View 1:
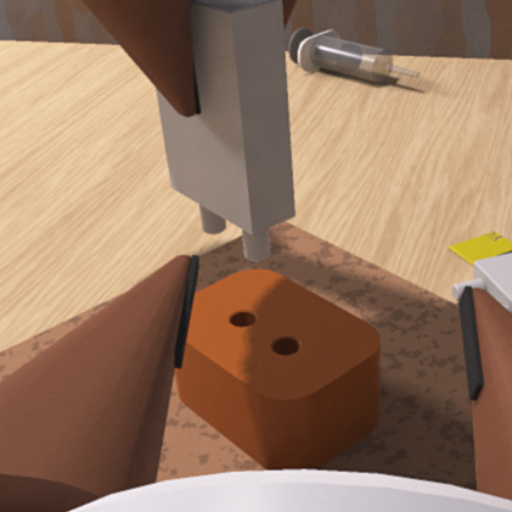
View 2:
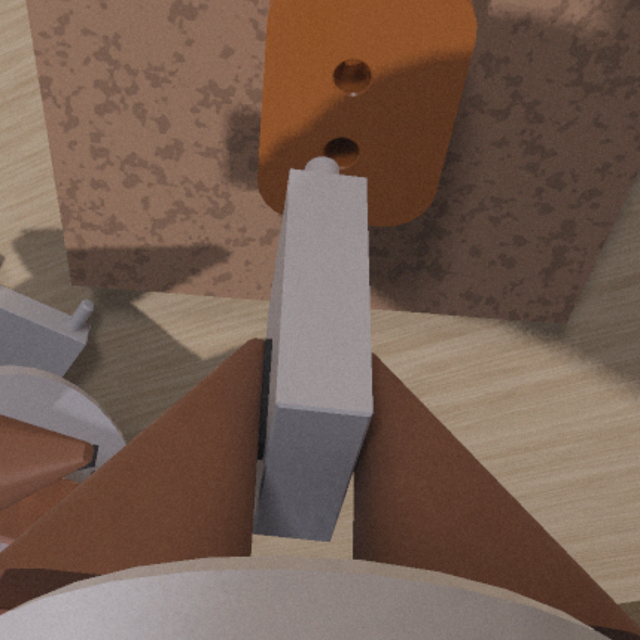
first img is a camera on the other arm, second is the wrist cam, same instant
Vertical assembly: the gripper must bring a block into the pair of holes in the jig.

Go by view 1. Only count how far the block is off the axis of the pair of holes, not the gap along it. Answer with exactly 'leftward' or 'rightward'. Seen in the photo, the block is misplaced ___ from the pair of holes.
leftward
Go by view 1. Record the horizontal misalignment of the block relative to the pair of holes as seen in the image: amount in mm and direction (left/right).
4.8 mm left
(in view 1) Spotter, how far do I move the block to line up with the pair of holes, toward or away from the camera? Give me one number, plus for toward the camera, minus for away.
-3.2 mm
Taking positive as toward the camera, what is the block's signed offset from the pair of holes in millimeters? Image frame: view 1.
+3.2 mm
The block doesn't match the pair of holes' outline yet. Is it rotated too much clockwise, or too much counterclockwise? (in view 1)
It's rotated too much clockwise.
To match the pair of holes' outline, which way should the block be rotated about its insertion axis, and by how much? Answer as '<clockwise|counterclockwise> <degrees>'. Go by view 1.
counterclockwise 2.7
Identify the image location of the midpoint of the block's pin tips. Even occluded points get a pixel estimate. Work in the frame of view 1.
[235, 242]
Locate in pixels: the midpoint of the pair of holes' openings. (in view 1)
[264, 331]
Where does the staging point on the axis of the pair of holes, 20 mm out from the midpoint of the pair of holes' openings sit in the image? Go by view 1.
[257, 266]
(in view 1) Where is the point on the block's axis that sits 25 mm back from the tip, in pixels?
[224, 143]
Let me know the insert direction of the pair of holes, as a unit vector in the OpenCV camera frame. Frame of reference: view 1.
[0.07, 0.82, 0.57]
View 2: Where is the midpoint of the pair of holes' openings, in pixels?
[346, 117]
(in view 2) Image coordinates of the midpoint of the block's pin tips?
[314, 209]
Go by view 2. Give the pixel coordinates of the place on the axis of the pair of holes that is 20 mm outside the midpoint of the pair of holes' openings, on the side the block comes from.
[346, 180]
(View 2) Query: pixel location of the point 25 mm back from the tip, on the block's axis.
[311, 310]
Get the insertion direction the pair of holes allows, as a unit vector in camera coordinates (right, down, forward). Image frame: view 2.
[0.06, -0.77, 0.63]
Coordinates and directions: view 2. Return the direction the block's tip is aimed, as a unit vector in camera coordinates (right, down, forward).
[0.06, -0.77, 0.63]
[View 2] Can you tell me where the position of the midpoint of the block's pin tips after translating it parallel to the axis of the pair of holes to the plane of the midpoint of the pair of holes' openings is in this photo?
[317, 113]
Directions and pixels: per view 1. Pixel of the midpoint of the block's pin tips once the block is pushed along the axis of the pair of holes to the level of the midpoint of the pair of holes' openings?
[246, 340]
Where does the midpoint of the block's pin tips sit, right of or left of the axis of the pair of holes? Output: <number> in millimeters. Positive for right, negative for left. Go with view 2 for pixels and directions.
-5.7
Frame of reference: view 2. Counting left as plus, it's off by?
5.7 mm
